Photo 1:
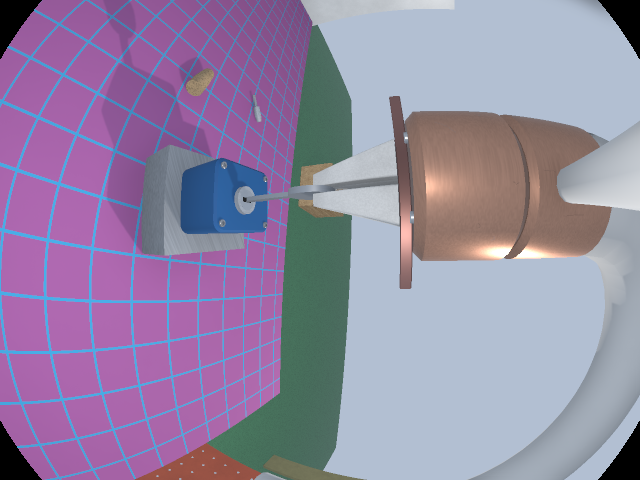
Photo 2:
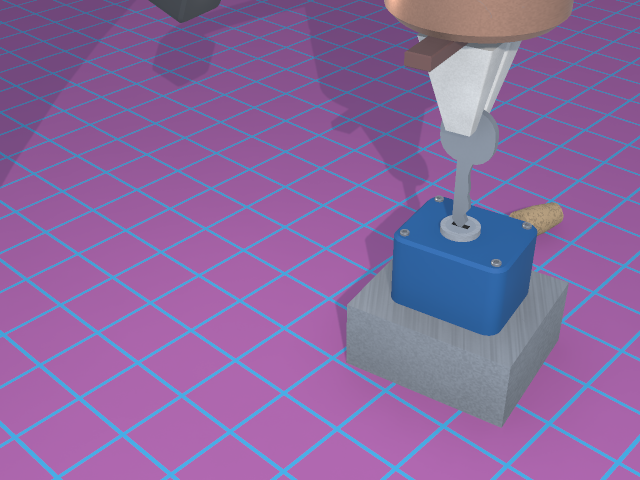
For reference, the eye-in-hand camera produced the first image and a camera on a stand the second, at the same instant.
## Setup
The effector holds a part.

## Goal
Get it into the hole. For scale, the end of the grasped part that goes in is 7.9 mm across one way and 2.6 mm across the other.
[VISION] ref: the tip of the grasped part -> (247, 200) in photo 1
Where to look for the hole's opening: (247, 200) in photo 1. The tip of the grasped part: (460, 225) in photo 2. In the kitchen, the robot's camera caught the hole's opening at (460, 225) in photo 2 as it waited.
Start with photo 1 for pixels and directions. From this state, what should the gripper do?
It's lined up and straight, so guide it straight in.
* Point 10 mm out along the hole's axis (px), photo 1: (259, 198)
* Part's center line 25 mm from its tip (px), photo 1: (279, 196)
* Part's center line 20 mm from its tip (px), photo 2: (464, 187)
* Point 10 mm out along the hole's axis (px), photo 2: (462, 206)
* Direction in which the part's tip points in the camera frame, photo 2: [0.01, 0.83, 0.56]
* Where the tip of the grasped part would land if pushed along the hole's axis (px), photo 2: (460, 225)
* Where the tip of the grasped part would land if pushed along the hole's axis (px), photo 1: (247, 200)
